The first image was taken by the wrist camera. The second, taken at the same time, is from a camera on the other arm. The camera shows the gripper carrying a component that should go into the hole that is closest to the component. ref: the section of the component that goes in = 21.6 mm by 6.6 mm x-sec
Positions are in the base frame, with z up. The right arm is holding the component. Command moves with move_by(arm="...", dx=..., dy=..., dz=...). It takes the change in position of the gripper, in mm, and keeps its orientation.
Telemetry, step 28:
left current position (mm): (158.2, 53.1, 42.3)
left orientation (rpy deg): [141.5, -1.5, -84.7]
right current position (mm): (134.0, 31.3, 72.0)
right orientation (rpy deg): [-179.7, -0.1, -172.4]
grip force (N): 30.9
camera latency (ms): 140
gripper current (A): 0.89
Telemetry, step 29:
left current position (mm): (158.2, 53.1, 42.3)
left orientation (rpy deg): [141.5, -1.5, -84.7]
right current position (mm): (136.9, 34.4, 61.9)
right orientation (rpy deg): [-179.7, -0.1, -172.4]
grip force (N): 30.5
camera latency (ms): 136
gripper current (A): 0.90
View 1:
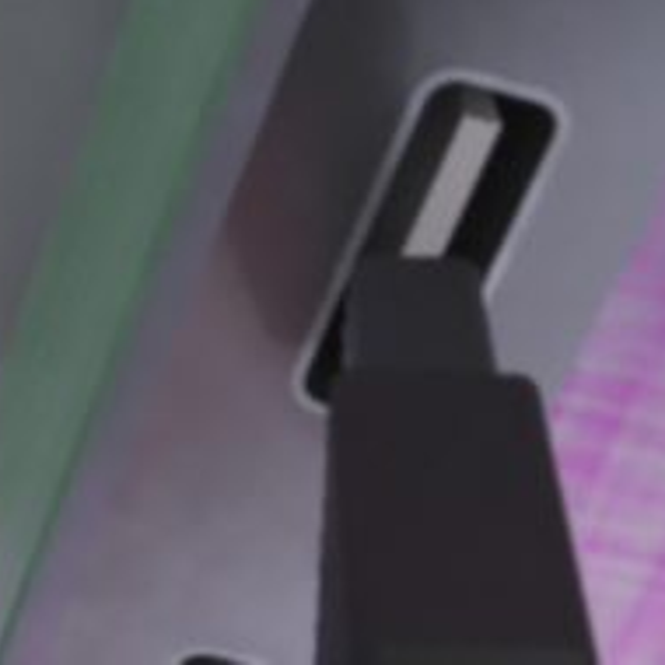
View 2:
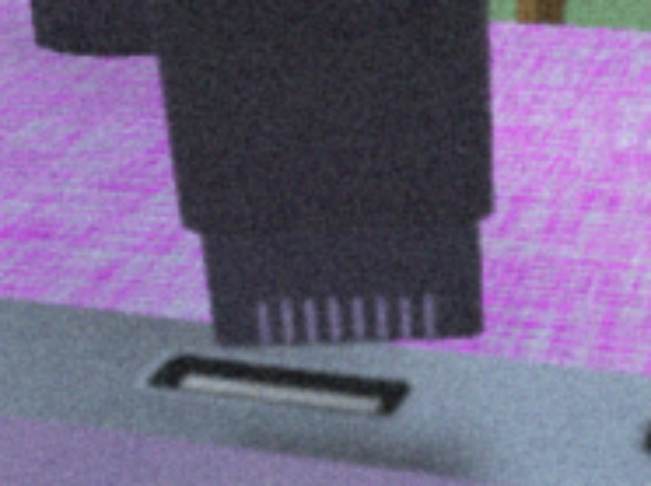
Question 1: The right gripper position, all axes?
(136.9, 34.4, 61.9)
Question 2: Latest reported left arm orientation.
[141.5, -1.5, -84.7]
